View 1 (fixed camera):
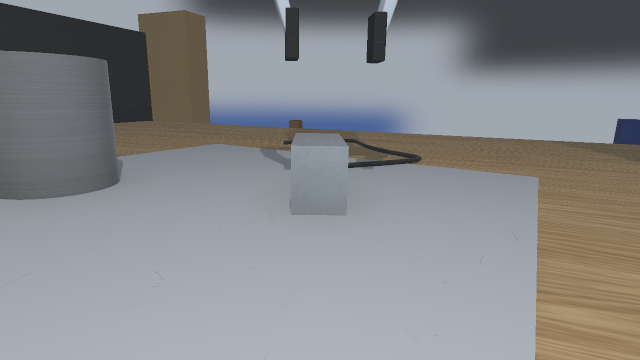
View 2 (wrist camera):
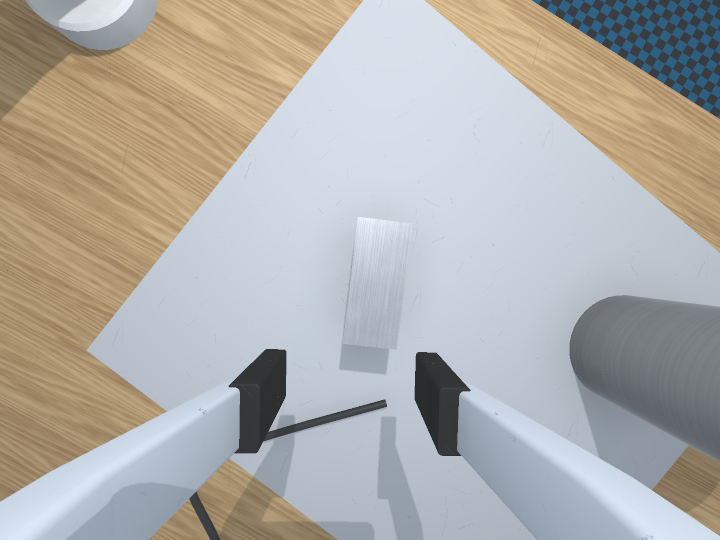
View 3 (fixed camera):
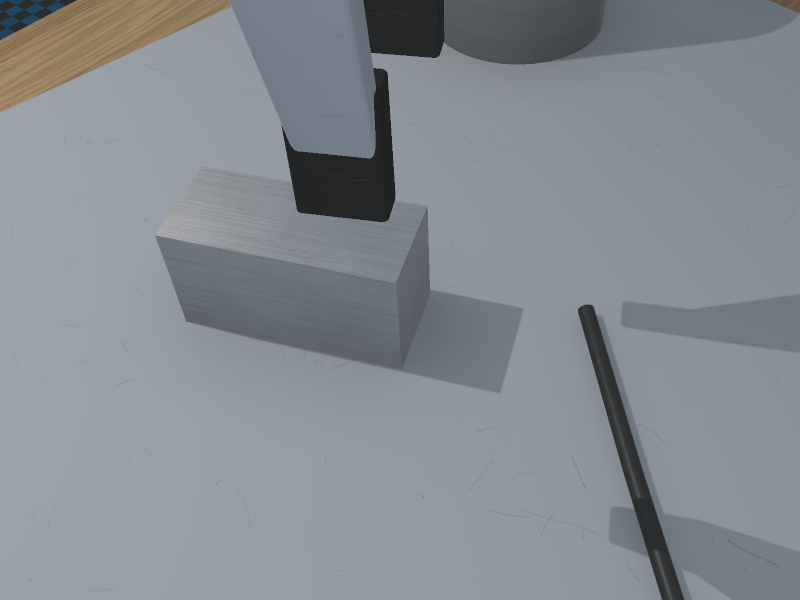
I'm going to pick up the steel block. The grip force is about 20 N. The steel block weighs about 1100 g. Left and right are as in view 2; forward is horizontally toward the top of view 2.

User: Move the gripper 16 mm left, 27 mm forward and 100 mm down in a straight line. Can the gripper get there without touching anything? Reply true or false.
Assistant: false
